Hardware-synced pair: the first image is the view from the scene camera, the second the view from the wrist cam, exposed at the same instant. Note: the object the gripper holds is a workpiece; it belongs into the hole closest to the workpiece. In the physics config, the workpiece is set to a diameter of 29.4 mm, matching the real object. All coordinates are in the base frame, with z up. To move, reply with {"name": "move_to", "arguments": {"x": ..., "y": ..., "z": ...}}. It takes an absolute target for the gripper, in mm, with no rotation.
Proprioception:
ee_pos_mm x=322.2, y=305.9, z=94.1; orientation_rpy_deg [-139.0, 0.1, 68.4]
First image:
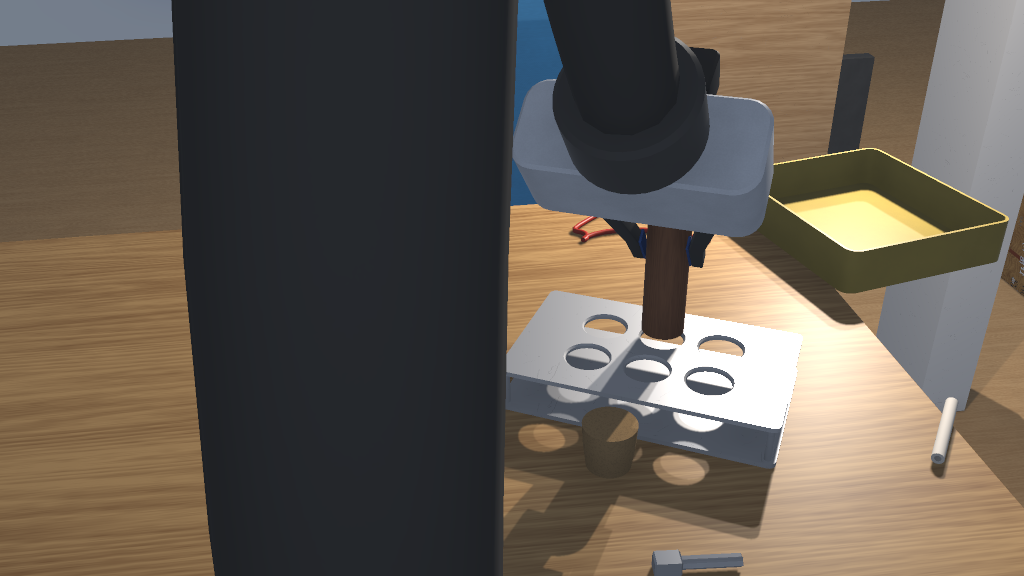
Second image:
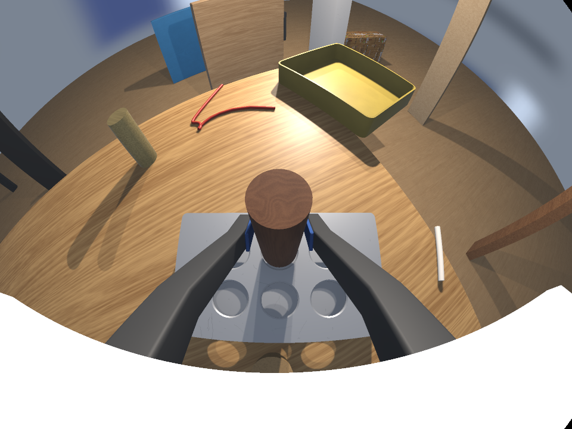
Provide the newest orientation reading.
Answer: [-139.0, 0.1, 68.4]
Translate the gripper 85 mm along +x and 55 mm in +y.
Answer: {"name": "move_to", "arguments": {"x": 407.2, "y": 360.9, "z": 94.1}}
